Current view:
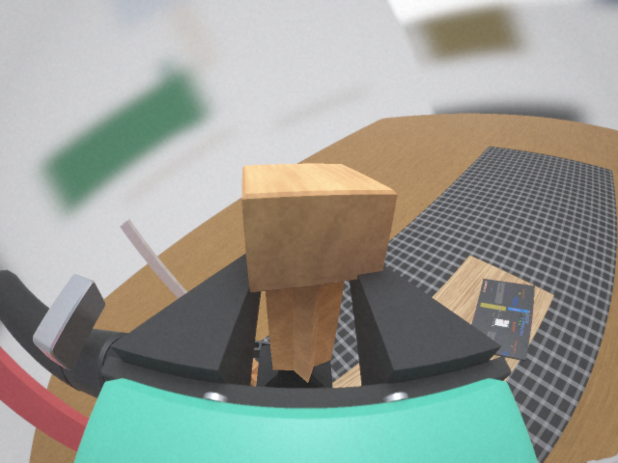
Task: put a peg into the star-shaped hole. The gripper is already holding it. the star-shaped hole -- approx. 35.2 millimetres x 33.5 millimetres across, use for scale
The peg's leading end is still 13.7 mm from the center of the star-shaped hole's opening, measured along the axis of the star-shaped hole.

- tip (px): x=300, y=357
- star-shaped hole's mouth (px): x=294, y=378
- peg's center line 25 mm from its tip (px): x=301, y=329
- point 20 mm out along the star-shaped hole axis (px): x=292, y=364
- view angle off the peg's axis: 35°
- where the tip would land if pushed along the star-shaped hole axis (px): x=301, y=367
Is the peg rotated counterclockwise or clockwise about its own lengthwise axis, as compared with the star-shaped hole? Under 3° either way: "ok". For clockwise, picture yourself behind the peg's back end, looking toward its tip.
counterclockwise
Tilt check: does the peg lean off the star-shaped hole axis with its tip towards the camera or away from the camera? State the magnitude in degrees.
7° towards
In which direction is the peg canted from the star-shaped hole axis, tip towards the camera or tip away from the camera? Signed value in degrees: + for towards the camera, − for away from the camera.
7
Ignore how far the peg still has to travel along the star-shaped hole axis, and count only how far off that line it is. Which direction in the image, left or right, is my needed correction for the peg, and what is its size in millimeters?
Left, 4.6 mm
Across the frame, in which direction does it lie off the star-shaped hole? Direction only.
right
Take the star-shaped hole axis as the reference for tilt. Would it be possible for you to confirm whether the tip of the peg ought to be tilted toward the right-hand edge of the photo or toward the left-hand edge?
It ought to be tilted toward the right-hand edge.
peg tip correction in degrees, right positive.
3
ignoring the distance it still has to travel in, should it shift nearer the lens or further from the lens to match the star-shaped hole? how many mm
nearer the lens, 6.8 mm
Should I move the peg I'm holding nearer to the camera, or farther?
I should move it nearer.
